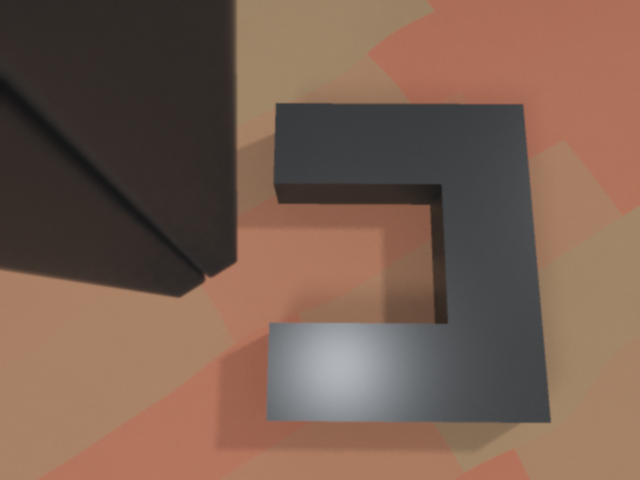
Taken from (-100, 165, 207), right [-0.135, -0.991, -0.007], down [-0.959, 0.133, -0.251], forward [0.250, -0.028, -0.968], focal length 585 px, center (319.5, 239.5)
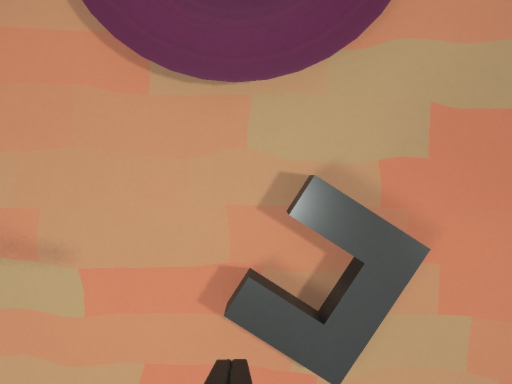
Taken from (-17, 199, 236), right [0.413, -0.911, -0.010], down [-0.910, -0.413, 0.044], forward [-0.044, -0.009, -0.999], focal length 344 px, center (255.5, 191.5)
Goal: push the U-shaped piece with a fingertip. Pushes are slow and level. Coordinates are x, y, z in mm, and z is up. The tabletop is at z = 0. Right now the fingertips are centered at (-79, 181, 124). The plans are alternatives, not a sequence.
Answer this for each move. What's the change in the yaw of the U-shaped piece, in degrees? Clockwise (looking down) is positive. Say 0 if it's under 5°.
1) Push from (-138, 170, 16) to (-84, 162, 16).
13
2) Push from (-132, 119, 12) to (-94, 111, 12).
-11
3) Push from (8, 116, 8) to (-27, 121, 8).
0
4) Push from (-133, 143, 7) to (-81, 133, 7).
0
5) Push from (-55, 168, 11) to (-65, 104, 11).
0
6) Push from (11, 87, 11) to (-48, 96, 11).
17
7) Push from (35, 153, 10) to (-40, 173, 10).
-26
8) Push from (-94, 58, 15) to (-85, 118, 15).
17
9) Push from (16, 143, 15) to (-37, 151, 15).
-17
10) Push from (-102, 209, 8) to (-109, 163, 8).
-16
